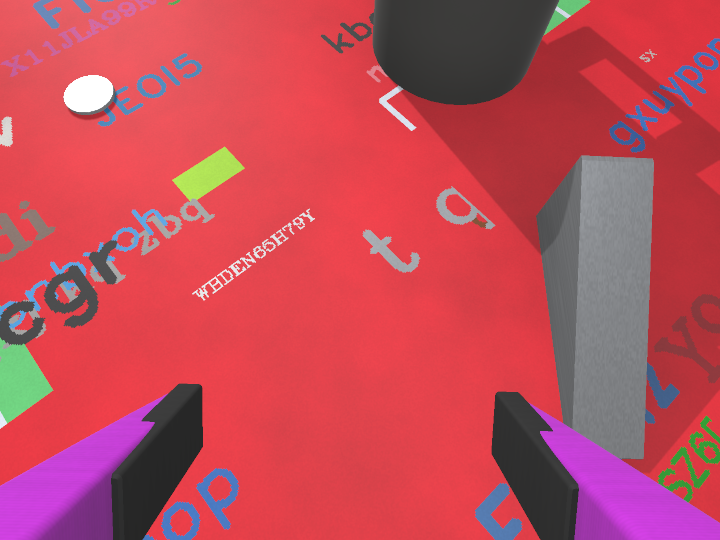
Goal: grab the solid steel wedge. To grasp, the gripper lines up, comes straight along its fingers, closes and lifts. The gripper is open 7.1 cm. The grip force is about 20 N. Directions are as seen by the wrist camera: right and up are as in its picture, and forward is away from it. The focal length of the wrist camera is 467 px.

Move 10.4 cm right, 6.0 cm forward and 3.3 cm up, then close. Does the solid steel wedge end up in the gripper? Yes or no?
Yes

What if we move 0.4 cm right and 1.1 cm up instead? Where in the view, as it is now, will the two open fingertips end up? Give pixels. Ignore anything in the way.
[220, 370] and [510, 377]

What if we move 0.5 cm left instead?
[181, 416] and [471, 423]

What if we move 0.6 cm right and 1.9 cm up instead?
[227, 336] and [516, 344]

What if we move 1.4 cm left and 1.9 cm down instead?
[145, 494] and [435, 501]
